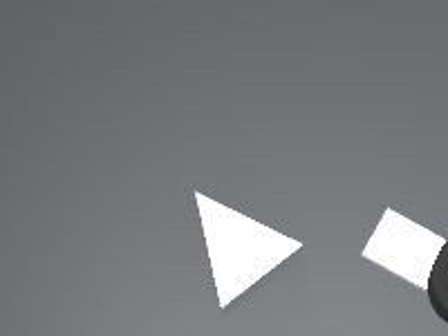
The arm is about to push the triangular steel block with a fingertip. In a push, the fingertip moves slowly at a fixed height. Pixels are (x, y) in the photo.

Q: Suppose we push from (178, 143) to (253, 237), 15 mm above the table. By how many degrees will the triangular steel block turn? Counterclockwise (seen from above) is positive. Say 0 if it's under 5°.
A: 0
